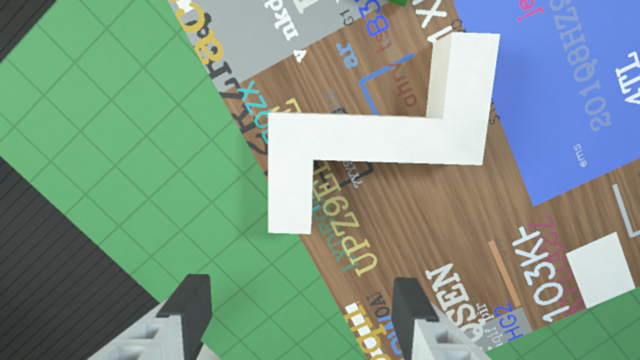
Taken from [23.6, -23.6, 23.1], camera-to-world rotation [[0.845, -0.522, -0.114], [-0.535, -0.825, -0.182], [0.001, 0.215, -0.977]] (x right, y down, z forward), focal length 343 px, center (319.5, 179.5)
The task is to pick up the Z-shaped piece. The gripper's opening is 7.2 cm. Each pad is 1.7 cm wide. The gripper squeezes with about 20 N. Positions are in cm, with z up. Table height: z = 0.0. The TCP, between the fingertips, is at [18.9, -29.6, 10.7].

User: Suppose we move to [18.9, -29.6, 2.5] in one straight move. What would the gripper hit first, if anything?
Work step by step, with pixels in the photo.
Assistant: Path of the gripper's tip: [302, 297] to [308, 226]
Height above the table: 10.7 cm to 2.5 cm
Nothing is in the way.
Answer: Nothing
